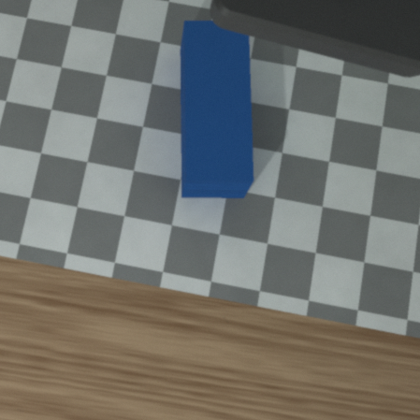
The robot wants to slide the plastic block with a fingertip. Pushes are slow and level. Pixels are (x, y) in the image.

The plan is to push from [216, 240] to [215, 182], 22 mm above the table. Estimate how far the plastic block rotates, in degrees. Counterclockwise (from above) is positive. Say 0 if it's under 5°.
0
